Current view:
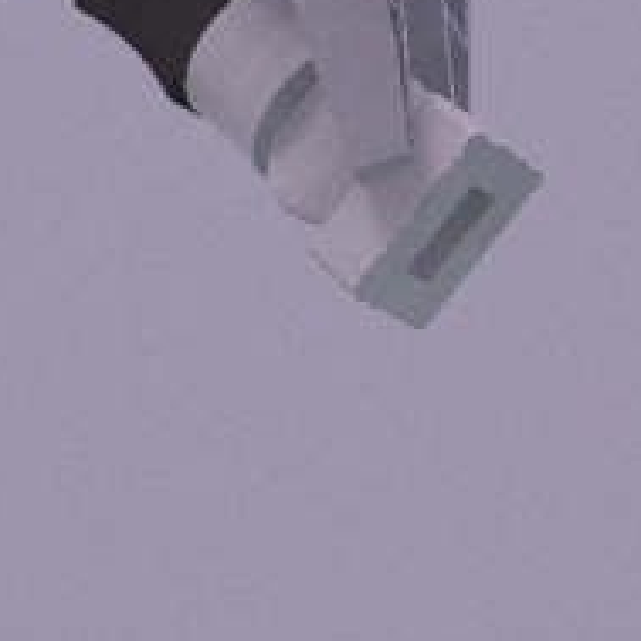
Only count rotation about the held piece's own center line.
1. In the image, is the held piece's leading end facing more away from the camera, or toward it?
Toward
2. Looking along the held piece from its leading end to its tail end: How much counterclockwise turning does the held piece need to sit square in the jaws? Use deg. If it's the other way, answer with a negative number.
-16
